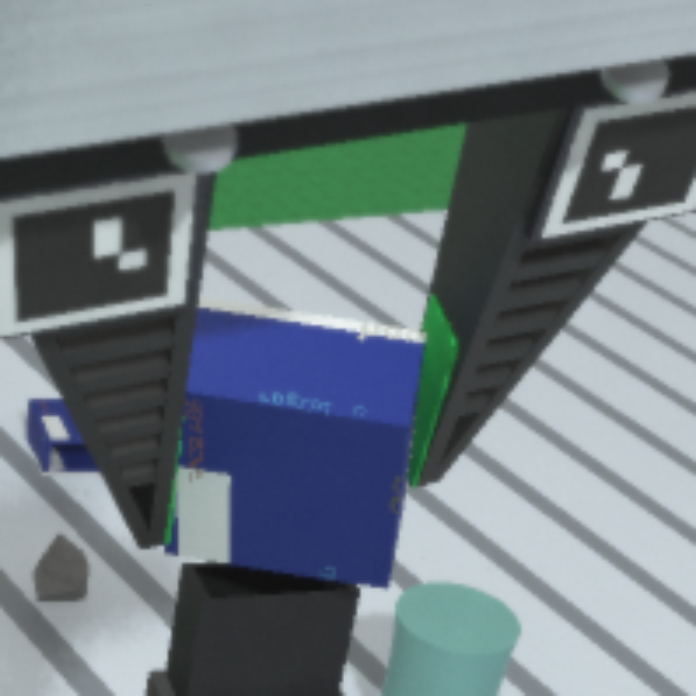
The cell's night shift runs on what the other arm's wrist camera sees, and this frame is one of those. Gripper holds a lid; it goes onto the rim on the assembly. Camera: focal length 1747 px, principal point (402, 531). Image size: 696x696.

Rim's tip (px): (271, 577)
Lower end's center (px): (287, 526)
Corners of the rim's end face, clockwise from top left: (181, 563), (337, 554), (361, 590), (201, 601)
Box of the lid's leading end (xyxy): [165, 465, 405, 591]
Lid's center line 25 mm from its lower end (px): (295, 362)
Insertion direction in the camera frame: [-0.19, 0.85, 0.49]
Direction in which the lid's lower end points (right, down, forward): [-0.08, 0.63, 0.77]
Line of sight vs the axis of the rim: 58 degrees
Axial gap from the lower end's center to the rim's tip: 5.5 mm
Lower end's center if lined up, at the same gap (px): (279, 533)
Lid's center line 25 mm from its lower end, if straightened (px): (326, 315)
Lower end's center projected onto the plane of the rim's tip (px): (279, 569)

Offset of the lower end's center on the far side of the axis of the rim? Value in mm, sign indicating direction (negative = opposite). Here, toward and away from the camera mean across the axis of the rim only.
1.8

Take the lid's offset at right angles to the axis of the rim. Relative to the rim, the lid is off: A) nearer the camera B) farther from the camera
B

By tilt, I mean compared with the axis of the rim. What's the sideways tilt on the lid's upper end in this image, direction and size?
Left, 5°

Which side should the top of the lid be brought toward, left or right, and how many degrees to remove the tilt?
Right, 5°

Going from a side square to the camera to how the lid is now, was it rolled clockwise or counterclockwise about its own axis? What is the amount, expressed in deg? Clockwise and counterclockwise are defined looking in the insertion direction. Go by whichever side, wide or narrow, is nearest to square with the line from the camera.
Clockwise, 8 degrees

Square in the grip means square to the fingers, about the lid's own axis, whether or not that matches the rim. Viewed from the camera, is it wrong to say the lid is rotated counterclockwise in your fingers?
Yes

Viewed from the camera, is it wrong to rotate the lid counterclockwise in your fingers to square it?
No

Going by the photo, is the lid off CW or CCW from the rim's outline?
It's off 28° CW.

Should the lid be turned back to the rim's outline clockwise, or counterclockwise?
counterclockwise

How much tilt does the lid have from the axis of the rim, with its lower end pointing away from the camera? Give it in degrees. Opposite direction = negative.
21
